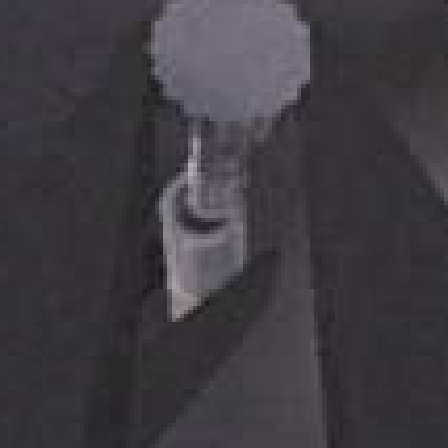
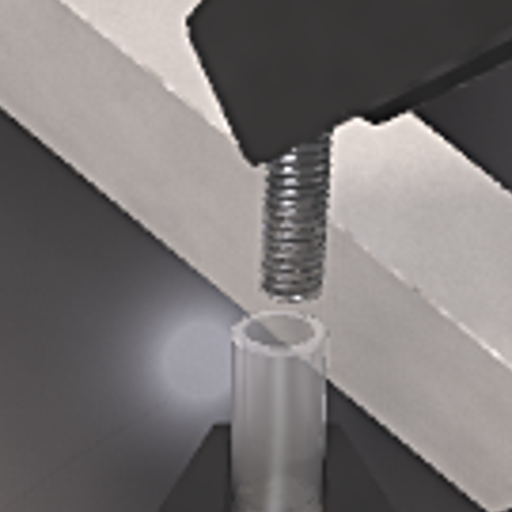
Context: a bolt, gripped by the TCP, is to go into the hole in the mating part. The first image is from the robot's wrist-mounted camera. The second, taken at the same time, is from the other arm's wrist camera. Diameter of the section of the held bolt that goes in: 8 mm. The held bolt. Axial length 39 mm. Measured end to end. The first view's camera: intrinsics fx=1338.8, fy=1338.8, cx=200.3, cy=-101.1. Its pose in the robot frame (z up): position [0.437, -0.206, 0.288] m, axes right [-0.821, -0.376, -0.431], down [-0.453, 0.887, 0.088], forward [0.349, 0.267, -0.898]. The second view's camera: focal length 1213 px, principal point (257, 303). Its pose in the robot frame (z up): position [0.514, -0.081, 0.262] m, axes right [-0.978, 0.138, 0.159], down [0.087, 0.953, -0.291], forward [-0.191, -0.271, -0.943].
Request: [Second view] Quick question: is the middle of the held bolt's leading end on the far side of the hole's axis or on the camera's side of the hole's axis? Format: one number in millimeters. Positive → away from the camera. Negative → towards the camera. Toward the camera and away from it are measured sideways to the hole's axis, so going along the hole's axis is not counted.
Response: 0.9
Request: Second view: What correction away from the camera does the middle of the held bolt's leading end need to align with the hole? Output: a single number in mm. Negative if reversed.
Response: -0.9
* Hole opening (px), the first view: (203, 205)
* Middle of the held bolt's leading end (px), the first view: (213, 193)
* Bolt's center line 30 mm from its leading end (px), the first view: (226, 88)
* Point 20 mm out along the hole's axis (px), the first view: (201, 142)
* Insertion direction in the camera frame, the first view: [0.01, 0.60, 0.80]
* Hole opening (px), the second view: (279, 330)
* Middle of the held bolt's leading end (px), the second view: (290, 290)
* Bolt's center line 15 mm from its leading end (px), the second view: (297, 171)
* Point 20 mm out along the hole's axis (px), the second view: (281, 175)
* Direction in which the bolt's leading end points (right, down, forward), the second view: [-0.04, 0.92, 0.39]
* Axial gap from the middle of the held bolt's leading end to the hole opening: 5.0 mm
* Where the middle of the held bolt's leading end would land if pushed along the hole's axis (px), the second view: (290, 327)
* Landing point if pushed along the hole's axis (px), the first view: (214, 208)
